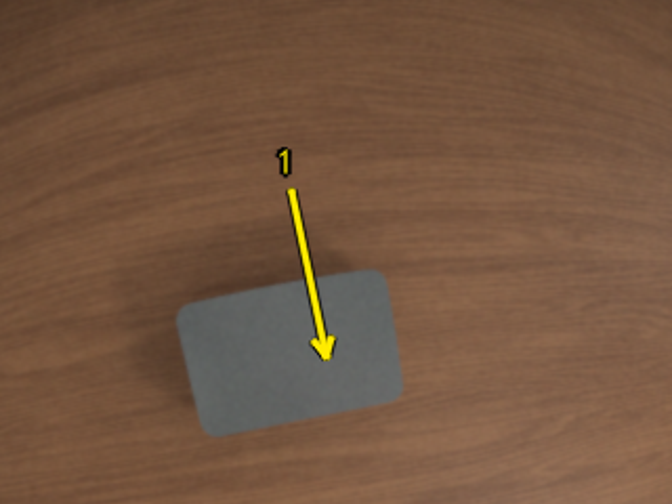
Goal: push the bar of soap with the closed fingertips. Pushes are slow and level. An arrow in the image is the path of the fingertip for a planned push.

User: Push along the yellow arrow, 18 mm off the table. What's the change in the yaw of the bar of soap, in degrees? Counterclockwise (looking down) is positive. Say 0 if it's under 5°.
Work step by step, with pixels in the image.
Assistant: The push goes from (291, 191) to (326, 356).
In the image, it goes mostly down.
The center of mass is at (290, 349).
The push's line passes right of the center of mass.
Pushing down, right of the center of mass, turns it clockwise.
Answer: -32
